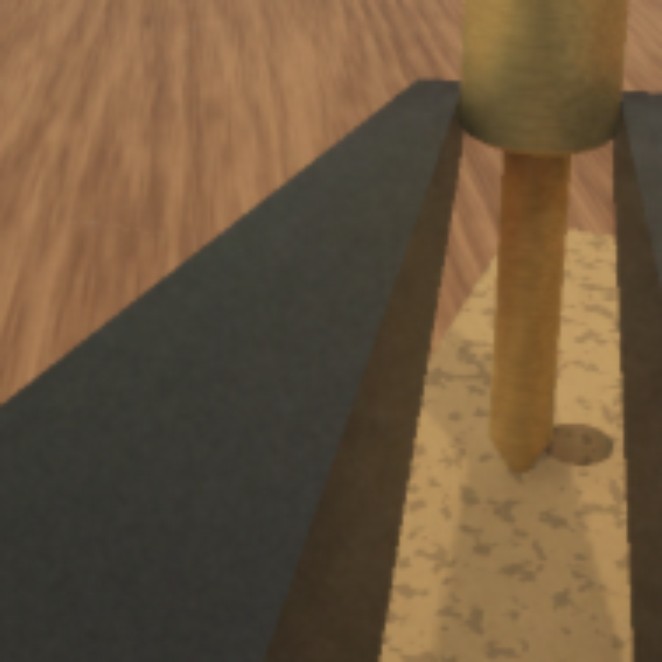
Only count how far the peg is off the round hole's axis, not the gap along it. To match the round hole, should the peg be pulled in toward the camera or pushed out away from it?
Pushed out

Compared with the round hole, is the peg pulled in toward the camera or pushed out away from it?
Pulled in

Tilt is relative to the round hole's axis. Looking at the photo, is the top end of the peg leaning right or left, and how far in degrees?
Left, 2°

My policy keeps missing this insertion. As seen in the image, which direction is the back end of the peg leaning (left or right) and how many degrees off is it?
Left, 2 degrees

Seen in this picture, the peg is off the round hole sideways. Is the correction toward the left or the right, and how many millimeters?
Toward the right, 5.8 mm
